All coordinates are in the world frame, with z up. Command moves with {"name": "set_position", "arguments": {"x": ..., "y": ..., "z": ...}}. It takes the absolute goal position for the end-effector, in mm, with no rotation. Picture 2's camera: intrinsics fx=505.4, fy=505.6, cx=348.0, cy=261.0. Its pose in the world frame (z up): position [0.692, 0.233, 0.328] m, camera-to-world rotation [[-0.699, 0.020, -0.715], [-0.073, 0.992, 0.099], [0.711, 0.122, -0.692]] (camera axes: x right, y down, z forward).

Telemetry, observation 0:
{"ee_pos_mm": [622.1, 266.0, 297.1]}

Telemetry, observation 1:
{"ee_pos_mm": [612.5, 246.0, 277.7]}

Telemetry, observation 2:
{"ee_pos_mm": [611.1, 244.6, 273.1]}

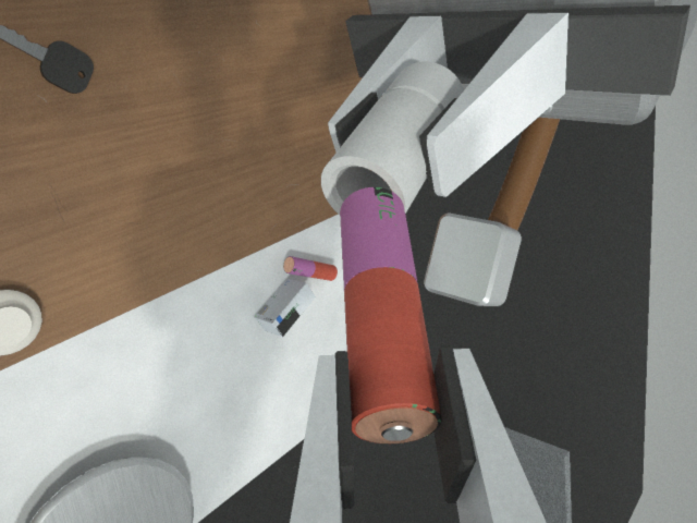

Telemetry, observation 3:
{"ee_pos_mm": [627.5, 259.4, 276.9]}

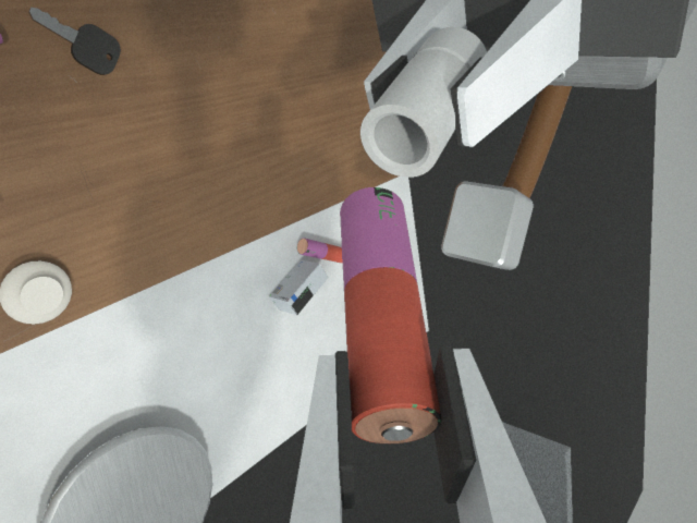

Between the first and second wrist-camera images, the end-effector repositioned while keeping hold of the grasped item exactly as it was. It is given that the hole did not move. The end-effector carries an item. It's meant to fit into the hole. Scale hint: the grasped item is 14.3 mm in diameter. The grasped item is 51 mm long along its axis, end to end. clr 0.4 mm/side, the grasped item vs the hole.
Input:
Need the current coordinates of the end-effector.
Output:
[627.5, 259.4, 276.9]
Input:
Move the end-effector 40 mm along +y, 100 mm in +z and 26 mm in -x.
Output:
{"name": "set_position", "arguments": {"x": 601.5, "y": 299.4, "z": 376.9}}
